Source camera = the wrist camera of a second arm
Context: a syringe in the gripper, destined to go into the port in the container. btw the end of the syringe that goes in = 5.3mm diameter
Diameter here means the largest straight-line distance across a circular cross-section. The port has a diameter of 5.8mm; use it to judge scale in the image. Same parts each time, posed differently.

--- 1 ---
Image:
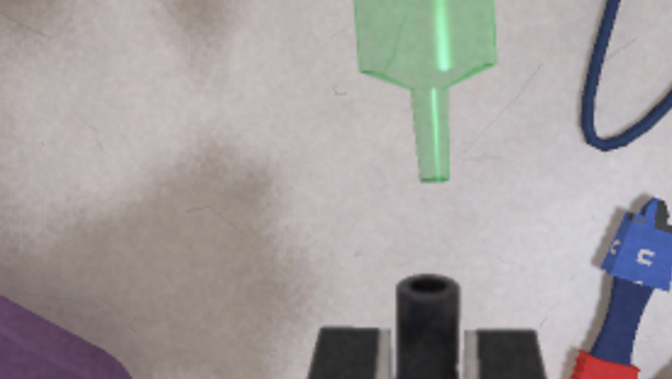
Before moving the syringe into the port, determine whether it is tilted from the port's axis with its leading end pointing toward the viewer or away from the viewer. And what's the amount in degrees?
Toward, 7.1°
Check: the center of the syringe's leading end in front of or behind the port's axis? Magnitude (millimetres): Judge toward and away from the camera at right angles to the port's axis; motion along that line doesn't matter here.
Behind, 1.3 mm
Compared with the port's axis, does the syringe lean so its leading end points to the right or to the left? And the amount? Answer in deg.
Right, 4.0°
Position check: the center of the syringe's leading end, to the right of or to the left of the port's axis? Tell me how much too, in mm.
Right, 0.7 mm
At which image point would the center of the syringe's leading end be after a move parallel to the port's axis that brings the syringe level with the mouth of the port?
[433, 282]
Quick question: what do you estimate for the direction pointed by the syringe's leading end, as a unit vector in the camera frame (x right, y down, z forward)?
[0.06, 0.92, 0.39]
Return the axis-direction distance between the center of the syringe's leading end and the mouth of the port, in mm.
15.8 mm

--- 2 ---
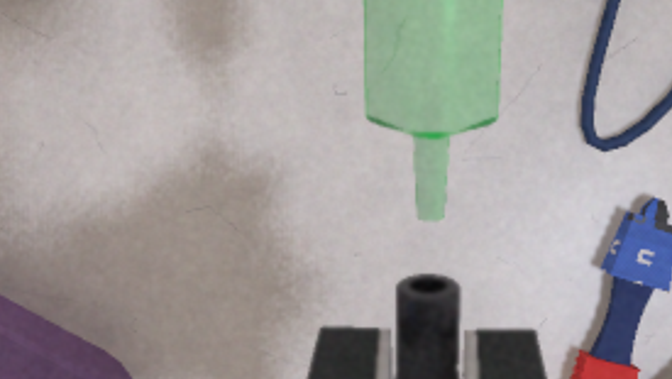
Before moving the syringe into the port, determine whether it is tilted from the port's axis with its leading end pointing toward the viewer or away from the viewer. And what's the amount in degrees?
Away, 2.7°
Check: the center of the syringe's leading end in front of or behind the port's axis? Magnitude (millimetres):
Behind, 6.8 mm
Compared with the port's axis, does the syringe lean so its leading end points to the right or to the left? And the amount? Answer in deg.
Left, 0.1°
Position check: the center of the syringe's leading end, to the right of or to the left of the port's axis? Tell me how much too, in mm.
Right, 0.2 mm
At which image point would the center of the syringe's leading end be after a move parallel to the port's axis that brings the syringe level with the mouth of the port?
[429, 268]
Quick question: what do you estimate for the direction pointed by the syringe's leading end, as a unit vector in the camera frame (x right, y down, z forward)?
[-0.01, 0.84, 0.55]
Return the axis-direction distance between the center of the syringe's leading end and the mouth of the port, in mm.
8.4 mm

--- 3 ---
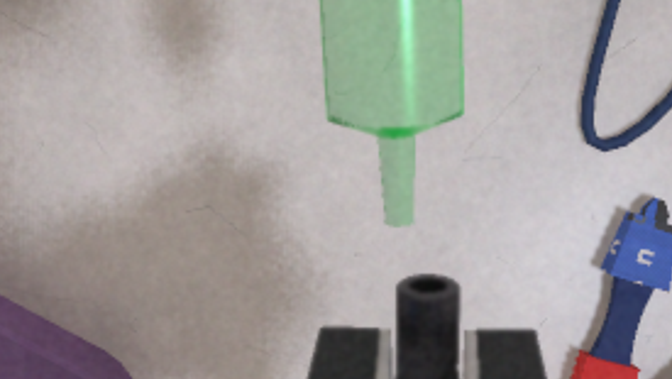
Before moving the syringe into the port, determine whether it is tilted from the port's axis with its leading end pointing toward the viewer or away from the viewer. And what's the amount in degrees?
Toward, 1.5°
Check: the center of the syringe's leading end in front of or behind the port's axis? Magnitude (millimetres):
Behind, 1.8 mm
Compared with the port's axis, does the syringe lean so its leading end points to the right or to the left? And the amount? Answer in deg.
Right, 2.1°
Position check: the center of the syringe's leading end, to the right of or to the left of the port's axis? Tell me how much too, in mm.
Left, 4.2 mm
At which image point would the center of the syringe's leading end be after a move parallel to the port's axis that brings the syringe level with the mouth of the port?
[400, 280]
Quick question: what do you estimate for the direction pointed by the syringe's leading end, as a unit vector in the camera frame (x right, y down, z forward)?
[0.03, 0.88, 0.48]
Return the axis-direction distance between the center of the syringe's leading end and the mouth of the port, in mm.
9.2 mm

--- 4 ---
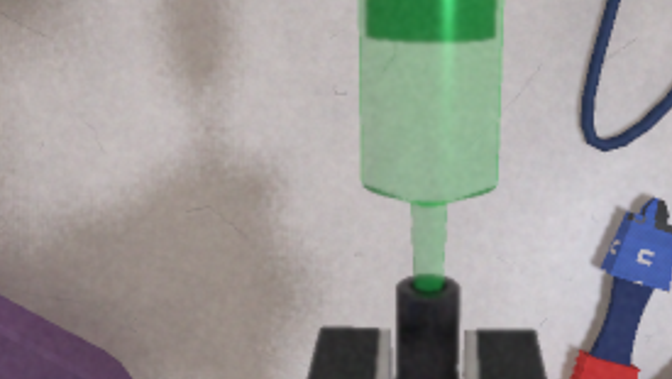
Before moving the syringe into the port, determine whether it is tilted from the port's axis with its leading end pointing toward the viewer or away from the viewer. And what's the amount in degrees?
0.0°
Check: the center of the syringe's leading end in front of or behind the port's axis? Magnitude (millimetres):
0.0 mm
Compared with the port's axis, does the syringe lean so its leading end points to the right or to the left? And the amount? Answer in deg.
0.0°
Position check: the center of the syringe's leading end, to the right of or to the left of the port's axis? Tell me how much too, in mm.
0.0 mm
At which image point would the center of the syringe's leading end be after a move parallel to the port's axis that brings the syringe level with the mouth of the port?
[428, 285]
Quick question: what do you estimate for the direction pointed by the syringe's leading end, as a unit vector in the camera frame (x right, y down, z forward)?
[-0.01, 0.86, 0.51]
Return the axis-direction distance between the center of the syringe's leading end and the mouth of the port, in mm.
0.1 mm
